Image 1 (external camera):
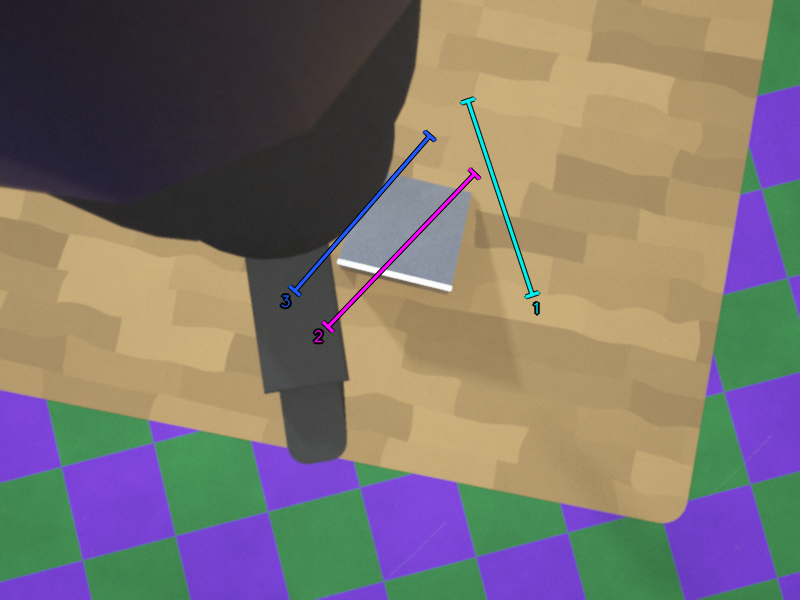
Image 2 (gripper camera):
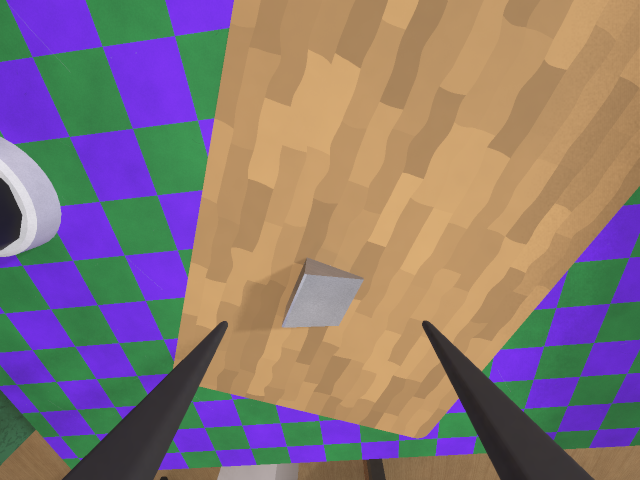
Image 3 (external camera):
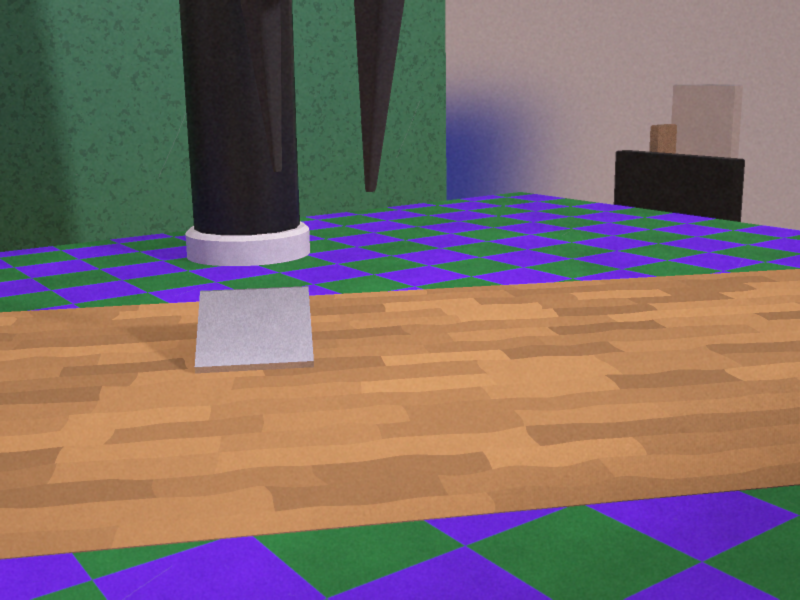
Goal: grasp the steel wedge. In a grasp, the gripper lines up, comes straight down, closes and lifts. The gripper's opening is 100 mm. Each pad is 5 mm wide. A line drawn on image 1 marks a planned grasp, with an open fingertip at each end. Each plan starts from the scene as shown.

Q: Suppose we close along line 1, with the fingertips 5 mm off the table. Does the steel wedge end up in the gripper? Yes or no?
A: No

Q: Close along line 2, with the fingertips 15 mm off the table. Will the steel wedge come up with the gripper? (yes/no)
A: no
